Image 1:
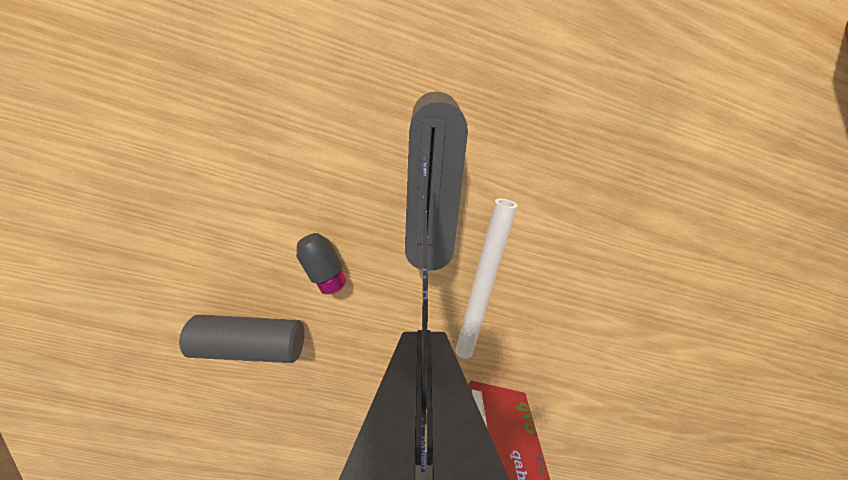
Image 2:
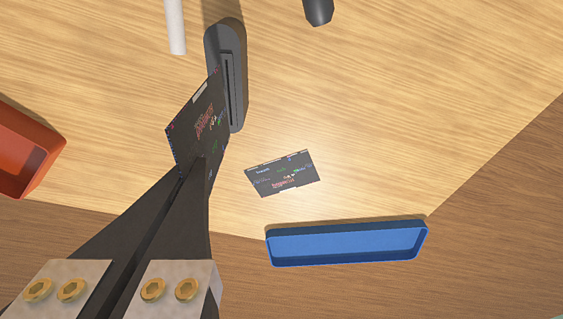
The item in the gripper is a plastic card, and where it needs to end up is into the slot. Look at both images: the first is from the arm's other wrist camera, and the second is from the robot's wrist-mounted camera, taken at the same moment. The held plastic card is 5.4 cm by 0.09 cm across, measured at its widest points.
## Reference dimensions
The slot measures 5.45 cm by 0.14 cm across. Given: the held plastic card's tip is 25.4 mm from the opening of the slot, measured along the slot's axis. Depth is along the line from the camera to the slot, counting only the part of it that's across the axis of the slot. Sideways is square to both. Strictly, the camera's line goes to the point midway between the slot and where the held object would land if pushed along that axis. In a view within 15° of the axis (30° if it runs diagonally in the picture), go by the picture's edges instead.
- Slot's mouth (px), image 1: [429, 186]
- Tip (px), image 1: [423, 217]
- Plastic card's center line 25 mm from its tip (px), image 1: [423, 248]
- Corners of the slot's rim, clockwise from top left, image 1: [431, 130], [434, 130], [427, 235], [424, 234]
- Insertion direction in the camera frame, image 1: [0.00, -0.49, 0.87]
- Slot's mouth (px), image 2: [228, 95]
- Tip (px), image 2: [225, 103]
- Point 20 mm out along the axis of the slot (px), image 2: [224, 105]
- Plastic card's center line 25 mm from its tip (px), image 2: [217, 119]
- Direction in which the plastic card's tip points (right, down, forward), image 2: [0.00, -0.60, 0.80]
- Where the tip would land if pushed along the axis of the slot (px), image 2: [231, 90]
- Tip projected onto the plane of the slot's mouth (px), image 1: [424, 194]

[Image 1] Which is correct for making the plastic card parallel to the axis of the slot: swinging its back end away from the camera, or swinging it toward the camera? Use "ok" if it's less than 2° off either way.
ok

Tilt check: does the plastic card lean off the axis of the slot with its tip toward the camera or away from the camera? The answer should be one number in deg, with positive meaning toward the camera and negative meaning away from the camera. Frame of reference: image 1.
1

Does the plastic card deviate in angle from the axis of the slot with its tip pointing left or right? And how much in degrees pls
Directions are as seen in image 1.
0°

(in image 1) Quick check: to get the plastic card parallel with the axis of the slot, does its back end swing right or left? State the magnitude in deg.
0°

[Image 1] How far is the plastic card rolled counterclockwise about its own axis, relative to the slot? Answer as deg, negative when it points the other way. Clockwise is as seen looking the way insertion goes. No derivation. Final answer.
3

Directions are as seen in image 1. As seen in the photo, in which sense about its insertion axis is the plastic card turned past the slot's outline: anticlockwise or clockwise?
anticlockwise

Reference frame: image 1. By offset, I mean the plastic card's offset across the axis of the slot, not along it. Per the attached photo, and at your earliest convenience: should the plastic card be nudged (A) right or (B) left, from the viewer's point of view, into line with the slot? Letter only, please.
A

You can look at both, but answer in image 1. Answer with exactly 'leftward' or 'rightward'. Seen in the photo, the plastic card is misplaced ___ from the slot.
leftward

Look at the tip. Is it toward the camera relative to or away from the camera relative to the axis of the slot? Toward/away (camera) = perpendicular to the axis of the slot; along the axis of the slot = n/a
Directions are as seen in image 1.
Away

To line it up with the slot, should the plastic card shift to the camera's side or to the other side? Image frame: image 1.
the camera's side

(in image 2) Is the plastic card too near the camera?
Yes

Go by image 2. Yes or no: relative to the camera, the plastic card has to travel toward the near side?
No
